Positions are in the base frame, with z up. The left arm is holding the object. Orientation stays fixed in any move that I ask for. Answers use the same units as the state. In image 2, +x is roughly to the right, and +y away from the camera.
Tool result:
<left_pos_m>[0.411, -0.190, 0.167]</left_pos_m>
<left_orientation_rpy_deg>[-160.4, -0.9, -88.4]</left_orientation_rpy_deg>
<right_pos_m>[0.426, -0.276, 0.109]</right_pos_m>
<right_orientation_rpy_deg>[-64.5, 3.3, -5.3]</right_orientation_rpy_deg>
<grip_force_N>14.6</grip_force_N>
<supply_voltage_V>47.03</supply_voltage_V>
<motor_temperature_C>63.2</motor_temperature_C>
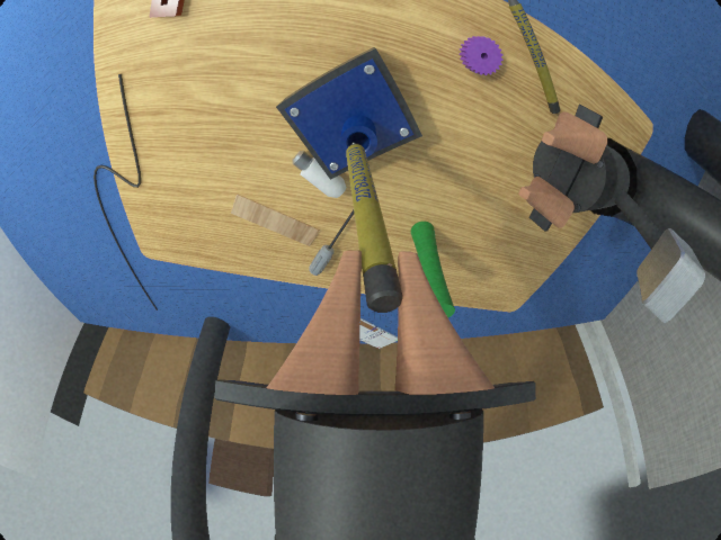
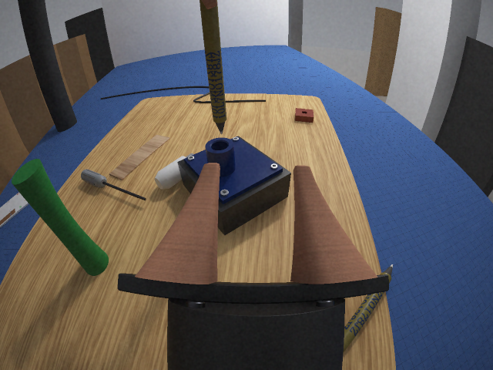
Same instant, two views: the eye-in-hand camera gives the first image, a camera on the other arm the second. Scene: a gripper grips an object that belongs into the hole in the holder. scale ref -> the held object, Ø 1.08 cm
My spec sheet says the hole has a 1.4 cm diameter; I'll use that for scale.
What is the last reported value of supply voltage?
47.03 V
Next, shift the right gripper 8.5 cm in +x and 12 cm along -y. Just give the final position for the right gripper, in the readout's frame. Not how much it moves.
[0.511, -0.396, 0.109]
